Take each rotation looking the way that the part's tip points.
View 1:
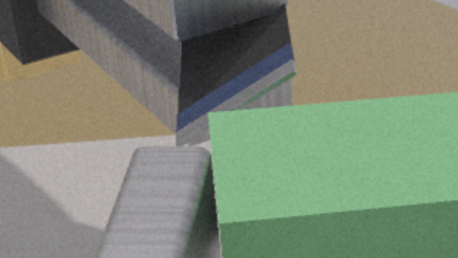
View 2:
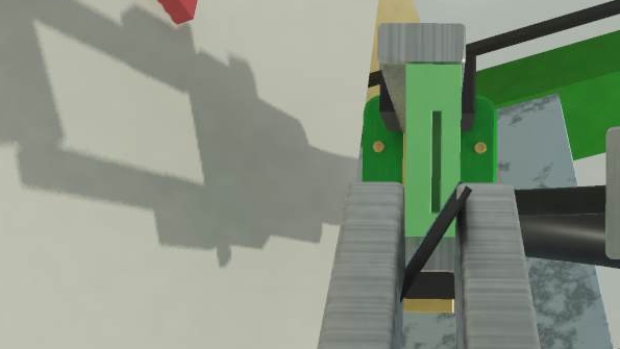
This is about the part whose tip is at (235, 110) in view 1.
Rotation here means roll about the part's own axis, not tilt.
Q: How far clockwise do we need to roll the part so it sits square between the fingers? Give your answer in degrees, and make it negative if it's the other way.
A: -31.7
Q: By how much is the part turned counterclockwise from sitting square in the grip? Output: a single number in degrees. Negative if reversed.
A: -31.7
